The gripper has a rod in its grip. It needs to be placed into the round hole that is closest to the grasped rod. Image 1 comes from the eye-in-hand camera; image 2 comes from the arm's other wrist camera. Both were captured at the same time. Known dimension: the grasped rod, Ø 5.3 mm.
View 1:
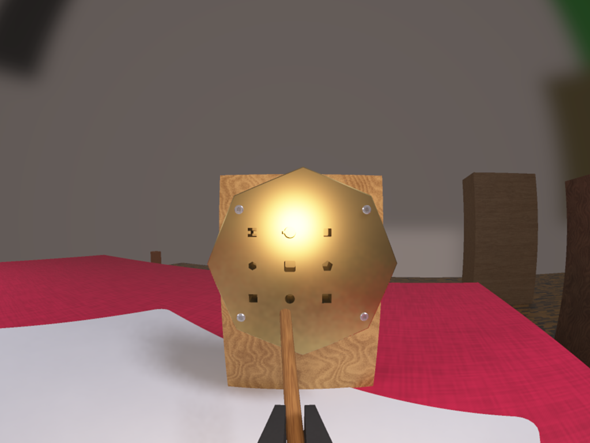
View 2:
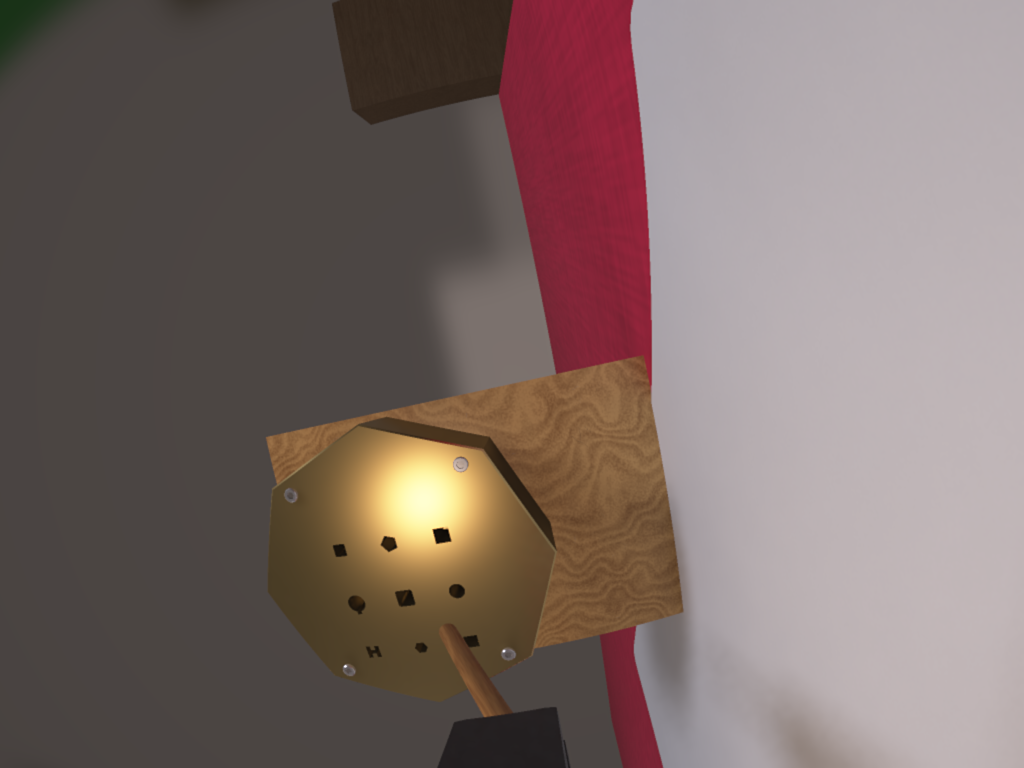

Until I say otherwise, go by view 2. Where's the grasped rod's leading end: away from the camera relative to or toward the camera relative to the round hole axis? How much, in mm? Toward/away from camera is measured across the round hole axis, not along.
Away, 1.6 mm
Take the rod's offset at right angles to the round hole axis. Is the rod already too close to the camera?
No
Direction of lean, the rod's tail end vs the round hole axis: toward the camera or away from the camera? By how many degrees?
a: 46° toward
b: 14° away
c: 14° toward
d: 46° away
c
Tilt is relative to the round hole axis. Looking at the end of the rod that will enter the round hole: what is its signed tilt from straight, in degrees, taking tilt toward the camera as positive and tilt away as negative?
-14°
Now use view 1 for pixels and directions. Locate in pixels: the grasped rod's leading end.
(285, 312)
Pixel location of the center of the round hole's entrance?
(289, 298)
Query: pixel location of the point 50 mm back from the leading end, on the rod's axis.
(292, 404)
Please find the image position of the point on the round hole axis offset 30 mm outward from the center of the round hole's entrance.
(288, 316)
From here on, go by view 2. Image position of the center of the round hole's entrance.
(456, 591)
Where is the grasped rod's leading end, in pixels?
(447, 631)
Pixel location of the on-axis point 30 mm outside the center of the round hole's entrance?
(443, 635)
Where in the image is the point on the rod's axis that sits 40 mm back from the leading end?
(485, 693)
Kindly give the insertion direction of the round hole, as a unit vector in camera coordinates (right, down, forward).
[0.01, 0.00, 1.00]
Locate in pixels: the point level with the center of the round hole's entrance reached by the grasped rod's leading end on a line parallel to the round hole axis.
(458, 595)
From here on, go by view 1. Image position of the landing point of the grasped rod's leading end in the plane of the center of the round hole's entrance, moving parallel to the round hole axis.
(286, 298)
